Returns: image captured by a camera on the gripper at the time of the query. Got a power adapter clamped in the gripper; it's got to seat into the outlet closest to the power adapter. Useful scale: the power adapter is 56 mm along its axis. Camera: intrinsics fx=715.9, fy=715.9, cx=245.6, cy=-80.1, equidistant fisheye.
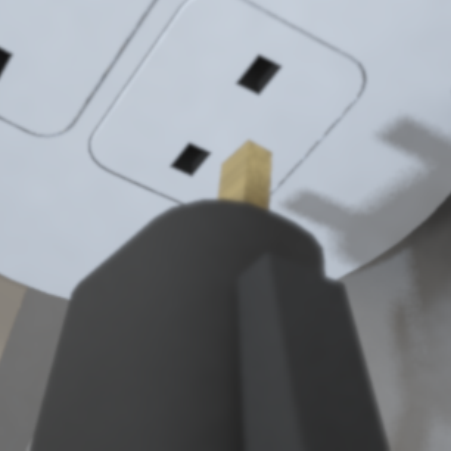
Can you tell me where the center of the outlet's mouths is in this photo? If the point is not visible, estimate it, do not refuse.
[223, 119]

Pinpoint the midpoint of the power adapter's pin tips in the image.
[202, 194]

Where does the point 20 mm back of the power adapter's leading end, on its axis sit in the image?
[186, 308]

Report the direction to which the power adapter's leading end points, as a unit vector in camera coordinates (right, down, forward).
[0.06, -0.45, 0.89]

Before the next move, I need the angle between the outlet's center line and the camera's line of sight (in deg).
38.6°

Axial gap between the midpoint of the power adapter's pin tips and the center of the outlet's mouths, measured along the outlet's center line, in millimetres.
20.7 mm

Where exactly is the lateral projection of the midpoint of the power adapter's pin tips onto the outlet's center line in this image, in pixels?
[225, 205]

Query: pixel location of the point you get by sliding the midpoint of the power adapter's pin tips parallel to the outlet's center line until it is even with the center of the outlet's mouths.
[203, 109]

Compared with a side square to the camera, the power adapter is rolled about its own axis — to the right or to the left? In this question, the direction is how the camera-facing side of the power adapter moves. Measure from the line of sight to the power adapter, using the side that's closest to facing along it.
right

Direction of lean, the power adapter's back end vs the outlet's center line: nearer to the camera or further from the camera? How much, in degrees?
further, 4.5°

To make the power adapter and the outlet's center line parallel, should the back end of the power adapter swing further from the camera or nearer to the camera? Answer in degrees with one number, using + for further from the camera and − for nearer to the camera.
-4.5

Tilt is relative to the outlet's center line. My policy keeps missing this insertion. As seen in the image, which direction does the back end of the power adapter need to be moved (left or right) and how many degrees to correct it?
Right, 5.5 degrees

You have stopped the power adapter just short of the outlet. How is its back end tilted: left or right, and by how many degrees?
Left, 5.5°

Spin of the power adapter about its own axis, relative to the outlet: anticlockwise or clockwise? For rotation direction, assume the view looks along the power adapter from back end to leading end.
clockwise

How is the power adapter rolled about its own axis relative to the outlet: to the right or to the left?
right

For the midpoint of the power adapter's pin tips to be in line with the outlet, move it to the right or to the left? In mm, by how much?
right, 3.3 mm

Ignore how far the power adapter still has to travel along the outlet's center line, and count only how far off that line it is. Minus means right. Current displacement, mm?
3.3 mm

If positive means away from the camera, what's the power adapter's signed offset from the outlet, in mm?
-2.2 mm

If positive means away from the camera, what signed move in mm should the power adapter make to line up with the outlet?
+2.2 mm
